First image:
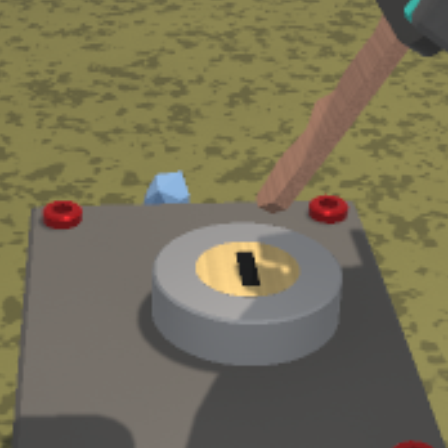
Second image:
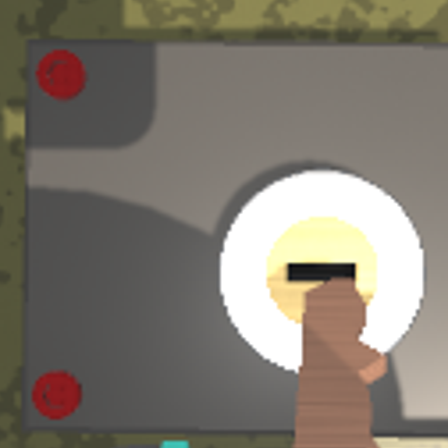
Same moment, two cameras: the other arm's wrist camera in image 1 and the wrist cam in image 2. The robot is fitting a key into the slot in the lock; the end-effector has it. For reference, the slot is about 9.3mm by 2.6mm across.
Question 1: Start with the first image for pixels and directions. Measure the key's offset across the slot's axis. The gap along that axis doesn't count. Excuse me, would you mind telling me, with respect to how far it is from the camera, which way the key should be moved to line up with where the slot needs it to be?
Nearer the camera

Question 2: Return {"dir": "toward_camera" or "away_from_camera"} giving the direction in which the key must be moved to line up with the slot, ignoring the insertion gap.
{"dir": "toward_camera"}

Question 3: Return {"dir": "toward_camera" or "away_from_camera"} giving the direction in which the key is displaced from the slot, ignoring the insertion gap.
{"dir": "away_from_camera"}

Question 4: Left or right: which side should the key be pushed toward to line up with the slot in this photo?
left

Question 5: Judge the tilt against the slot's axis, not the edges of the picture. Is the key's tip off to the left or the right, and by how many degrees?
The left, 32°

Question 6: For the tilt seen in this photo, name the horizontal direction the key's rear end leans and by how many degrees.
Right, 32°

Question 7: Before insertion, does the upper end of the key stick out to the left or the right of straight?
right
